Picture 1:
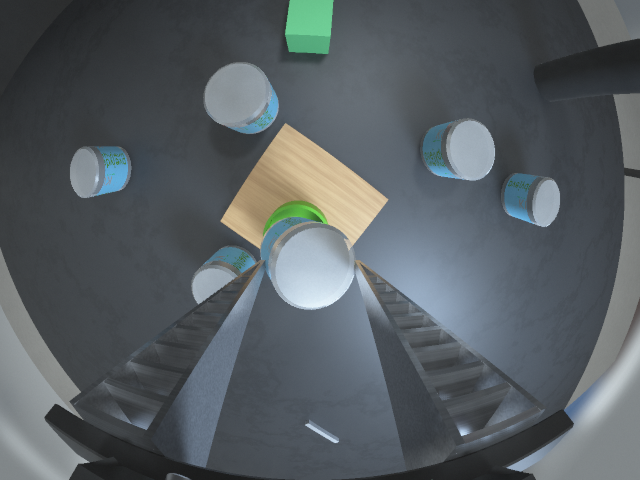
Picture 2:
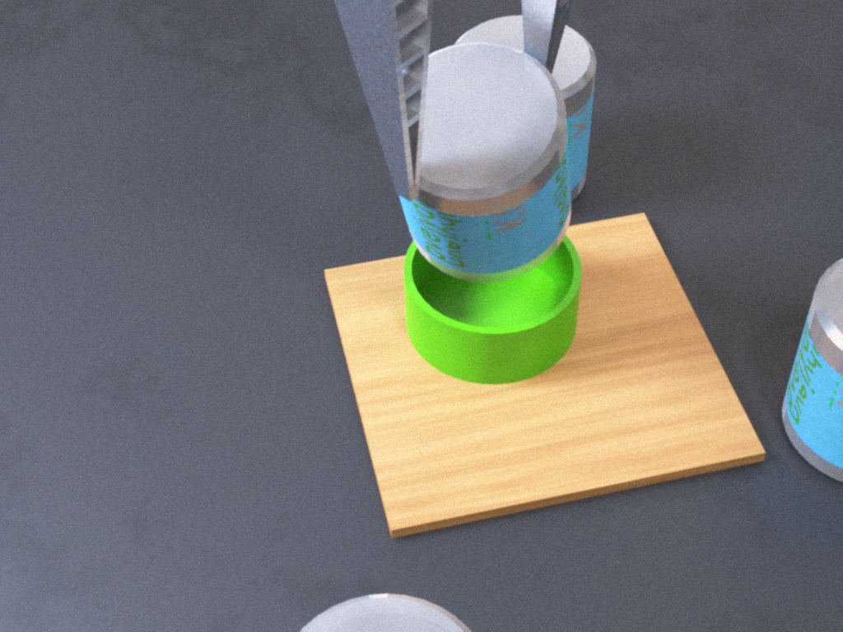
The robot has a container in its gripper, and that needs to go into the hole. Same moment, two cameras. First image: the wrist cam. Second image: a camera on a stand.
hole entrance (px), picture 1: (296, 238)
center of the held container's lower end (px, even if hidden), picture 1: (293, 249)
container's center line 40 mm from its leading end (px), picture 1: (311, 264)
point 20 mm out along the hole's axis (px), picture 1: (294, 246)
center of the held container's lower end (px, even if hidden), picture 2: (489, 211)
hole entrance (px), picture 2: (492, 267)
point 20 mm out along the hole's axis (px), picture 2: (493, 215)
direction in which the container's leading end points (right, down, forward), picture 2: [0.13, 0.40, 0.91]
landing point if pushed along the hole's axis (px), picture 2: (488, 261)
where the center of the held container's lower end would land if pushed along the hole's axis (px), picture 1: (295, 241)
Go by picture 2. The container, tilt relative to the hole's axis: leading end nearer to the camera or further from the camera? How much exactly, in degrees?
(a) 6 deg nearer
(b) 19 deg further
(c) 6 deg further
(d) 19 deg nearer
b
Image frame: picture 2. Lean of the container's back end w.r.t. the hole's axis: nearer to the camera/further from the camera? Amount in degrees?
nearer, 19 deg
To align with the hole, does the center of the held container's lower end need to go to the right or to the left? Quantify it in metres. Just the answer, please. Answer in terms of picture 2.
right, 0.0012 m
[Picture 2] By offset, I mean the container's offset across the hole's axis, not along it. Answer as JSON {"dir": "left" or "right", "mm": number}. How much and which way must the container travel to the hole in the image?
{"dir": "right", "mm": 1.2}
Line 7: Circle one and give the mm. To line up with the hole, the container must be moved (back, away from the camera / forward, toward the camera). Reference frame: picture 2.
Forward, toward the camera, 2.3 mm
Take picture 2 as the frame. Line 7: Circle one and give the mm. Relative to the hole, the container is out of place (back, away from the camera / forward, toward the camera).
Back, away from the camera, 2.3 mm
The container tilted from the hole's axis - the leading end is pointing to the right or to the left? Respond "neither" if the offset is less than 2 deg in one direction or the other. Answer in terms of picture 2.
right
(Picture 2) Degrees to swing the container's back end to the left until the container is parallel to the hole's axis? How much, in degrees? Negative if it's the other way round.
-5
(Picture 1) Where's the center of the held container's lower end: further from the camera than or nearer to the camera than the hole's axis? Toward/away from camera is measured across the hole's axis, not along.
further
